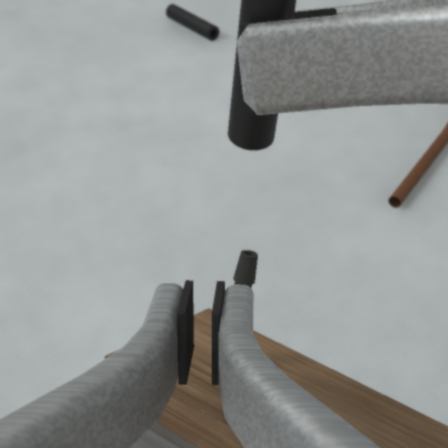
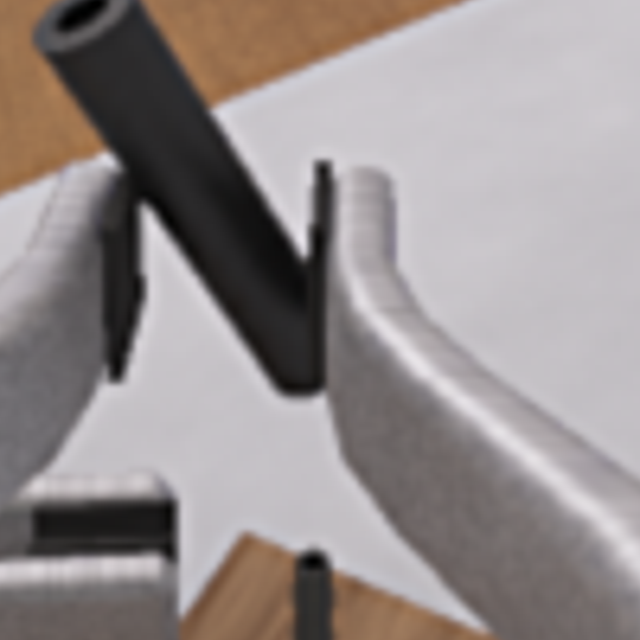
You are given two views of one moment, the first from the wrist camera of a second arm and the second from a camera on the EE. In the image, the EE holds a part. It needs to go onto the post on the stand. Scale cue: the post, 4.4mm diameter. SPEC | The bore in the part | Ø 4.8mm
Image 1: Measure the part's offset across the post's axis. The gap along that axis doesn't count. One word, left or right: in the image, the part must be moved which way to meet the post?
right
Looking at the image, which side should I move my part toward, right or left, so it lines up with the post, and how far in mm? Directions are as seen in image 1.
Right, 4 mm
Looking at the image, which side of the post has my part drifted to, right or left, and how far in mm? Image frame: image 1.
Left, 4 mm
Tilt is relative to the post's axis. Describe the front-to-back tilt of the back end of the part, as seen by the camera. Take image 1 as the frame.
Leaning toward the camera
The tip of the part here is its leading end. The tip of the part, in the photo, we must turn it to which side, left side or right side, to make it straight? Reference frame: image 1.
left
